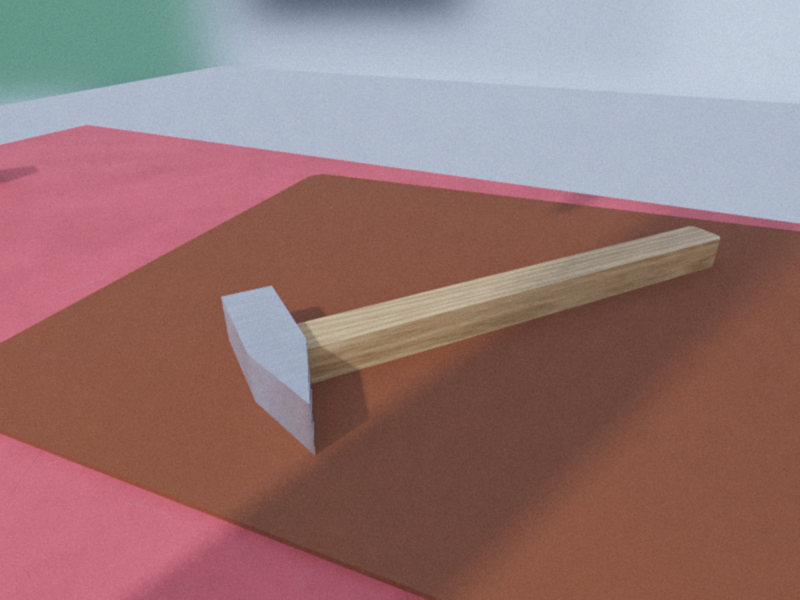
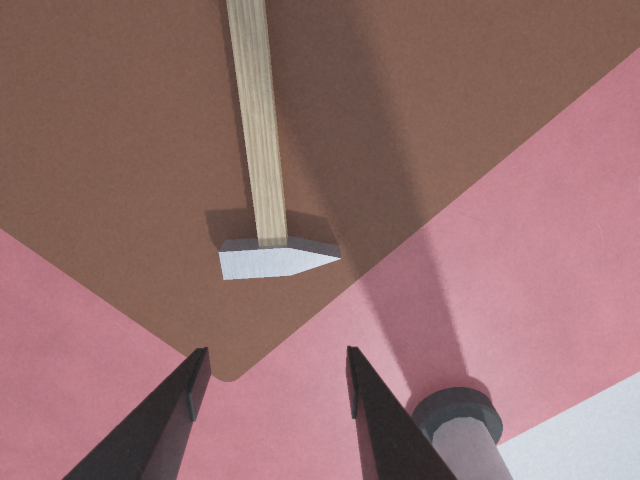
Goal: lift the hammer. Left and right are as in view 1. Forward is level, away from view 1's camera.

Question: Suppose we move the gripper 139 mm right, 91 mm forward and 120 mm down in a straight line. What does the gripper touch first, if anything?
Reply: Nothing
